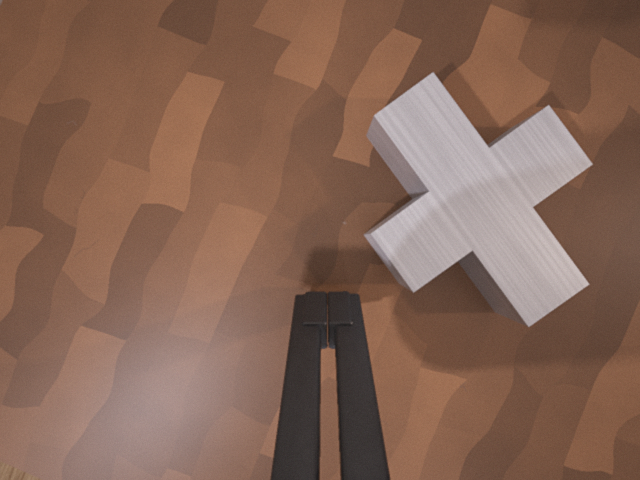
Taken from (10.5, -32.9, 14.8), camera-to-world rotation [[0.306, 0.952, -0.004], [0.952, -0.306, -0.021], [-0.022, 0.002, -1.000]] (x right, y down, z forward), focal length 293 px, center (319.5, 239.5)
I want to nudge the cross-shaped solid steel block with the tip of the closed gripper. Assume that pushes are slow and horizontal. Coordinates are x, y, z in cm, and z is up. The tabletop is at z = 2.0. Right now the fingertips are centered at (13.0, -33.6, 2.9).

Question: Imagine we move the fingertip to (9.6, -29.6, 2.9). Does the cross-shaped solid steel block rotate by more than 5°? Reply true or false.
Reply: true

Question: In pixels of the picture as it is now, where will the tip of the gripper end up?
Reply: (396, 193)

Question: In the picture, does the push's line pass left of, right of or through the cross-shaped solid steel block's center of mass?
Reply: Left of it

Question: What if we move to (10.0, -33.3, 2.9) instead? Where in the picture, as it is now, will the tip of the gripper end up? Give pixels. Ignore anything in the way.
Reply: (312, 230)

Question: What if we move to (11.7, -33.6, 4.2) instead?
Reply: (316, 277)

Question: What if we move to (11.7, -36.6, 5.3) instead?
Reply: (228, 309)

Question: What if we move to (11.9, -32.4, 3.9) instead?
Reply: (350, 272)
